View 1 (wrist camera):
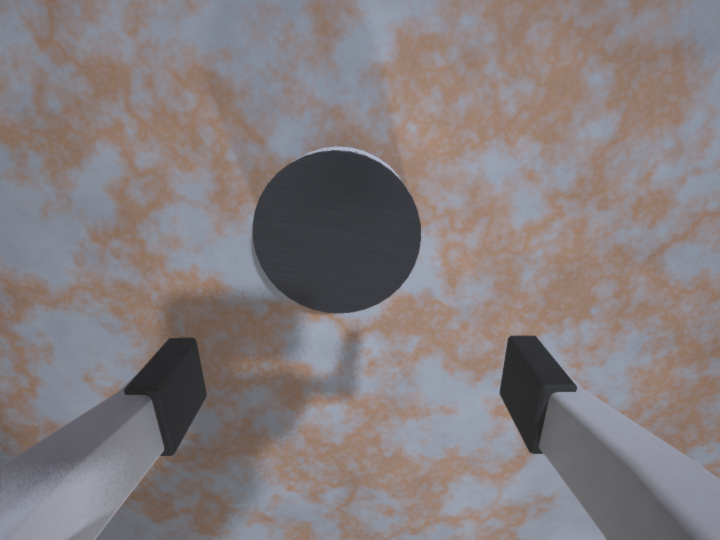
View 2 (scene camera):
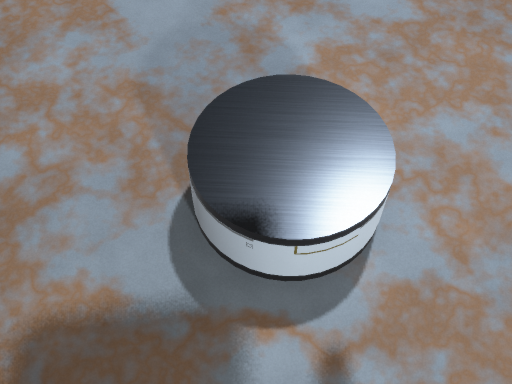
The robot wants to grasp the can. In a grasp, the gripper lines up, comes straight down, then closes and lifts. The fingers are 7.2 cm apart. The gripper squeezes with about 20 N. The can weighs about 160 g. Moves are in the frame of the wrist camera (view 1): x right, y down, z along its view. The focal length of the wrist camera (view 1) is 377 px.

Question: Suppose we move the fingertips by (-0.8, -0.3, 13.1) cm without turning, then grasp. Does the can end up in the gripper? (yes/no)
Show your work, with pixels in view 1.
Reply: Open fingertips: (282, 305) and (404, 304)
Their height above the table: 1.9 cm
Way in: clear.
The fingers overlap it by 1.6 cm from their tips.
They only catch its edge, so the first finger pushes it aside.
Answer: no
